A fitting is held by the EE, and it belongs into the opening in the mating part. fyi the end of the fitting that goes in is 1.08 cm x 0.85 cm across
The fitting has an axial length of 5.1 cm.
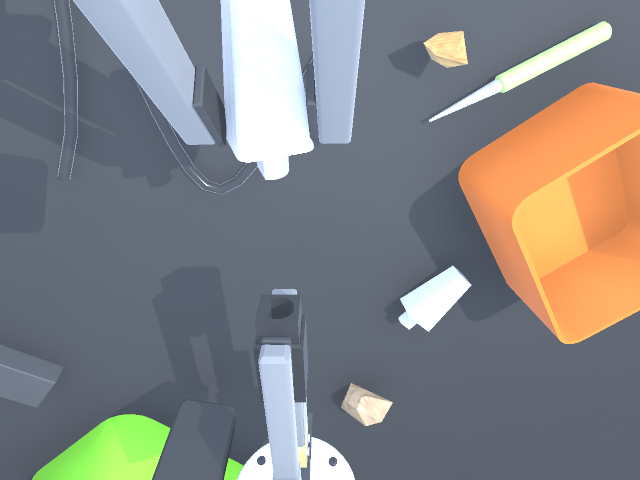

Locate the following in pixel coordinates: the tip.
[271, 172]
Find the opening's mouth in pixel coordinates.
[278, 307]
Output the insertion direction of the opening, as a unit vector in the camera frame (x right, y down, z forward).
[0.02, 0.86, 0.52]
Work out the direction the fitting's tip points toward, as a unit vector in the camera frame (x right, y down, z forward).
[0.02, 0.80, 0.59]
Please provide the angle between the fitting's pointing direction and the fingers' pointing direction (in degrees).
41
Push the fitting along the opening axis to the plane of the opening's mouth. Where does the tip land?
[283, 314]
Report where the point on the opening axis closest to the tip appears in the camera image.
[266, 167]
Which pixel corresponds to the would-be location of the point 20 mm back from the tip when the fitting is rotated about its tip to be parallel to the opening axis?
[265, 103]
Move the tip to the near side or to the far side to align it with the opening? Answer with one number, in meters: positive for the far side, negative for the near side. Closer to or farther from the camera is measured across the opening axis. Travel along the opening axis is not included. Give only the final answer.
0.0038
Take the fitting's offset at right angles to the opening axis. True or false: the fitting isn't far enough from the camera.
True
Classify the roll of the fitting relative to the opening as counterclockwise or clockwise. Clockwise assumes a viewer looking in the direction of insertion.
counterclockwise
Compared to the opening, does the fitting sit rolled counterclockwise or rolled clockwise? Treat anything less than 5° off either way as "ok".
counterclockwise
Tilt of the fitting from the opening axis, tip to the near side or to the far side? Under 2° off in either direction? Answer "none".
far side
